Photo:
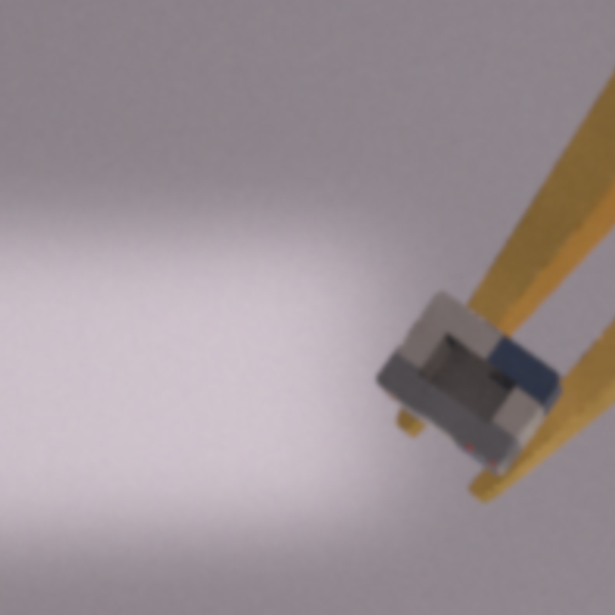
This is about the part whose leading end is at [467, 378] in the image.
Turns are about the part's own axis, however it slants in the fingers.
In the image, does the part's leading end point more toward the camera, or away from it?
Toward
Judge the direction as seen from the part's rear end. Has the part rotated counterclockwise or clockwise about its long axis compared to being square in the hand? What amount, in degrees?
Clockwise, 7 degrees
